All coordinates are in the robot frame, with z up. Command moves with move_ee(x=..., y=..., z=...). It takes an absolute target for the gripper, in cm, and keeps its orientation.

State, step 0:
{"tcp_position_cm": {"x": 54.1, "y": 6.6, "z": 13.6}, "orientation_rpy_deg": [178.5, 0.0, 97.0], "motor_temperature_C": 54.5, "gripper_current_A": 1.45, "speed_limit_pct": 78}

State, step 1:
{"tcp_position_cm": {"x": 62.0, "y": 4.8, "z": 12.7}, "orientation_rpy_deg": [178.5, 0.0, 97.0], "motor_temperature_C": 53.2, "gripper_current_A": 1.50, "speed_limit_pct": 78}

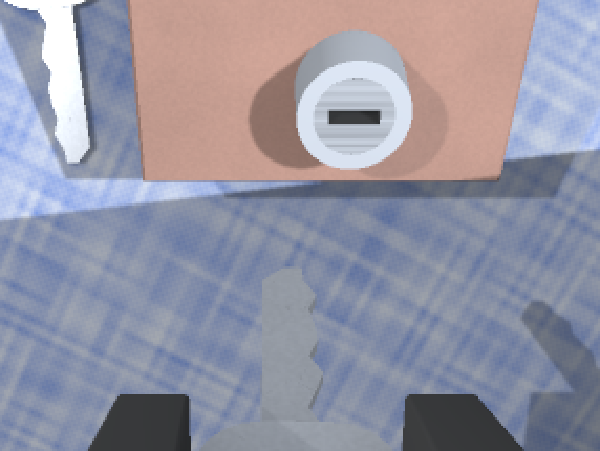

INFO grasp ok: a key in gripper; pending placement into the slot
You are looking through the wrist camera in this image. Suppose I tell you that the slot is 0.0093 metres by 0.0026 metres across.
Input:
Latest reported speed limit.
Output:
78%

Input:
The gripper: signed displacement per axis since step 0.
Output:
{"x": 7.9, "y": -1.8, "z": -0.9}
